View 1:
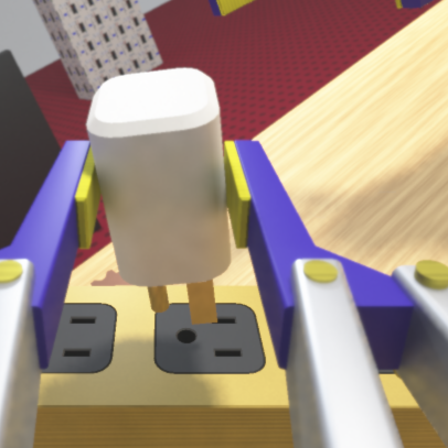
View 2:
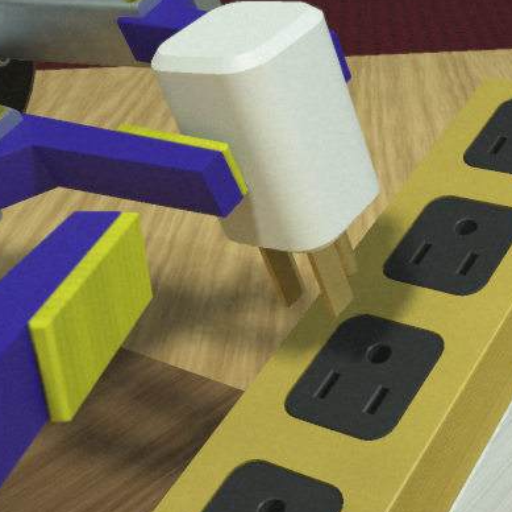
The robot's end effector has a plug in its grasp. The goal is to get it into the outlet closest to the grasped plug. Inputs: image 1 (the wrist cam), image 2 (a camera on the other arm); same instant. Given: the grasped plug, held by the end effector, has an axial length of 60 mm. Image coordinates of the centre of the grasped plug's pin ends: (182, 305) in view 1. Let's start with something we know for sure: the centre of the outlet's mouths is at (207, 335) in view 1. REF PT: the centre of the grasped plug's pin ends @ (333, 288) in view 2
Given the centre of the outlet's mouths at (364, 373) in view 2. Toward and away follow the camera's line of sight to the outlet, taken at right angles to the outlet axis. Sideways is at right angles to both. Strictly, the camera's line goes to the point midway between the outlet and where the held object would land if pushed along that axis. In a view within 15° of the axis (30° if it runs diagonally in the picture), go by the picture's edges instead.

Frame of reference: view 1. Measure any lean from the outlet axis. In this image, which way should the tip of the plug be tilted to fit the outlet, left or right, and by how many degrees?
Left, 6.7 degrees

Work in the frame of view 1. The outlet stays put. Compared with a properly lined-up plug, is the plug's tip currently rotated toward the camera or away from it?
The tip is rotated 5.8° away from the camera.

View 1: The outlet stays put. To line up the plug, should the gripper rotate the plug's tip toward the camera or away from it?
Rotate the tip 5.8° toward the camera.

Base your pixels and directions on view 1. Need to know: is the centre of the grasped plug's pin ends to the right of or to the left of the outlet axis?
Left

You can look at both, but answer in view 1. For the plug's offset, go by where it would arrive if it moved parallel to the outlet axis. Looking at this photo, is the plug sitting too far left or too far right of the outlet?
It's sitting too far left.

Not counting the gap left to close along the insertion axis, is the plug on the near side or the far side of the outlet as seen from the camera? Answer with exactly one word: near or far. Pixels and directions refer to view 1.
near

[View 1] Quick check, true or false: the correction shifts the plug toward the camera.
False

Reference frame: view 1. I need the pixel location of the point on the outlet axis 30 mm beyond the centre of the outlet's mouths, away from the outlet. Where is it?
(211, 246)

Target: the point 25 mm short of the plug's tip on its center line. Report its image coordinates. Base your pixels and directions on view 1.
(171, 228)

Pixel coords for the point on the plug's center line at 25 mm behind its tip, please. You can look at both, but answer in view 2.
(295, 189)

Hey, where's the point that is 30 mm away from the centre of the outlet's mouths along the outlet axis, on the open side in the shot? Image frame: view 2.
(322, 276)

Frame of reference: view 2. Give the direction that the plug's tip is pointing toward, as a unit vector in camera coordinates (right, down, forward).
[0.21, 0.81, 0.55]

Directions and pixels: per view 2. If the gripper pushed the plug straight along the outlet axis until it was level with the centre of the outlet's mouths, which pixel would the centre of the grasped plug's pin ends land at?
(355, 340)

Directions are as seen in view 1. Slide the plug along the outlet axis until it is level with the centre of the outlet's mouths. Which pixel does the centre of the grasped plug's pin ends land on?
(182, 354)

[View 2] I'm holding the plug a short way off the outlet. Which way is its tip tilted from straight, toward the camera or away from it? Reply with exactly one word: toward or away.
toward
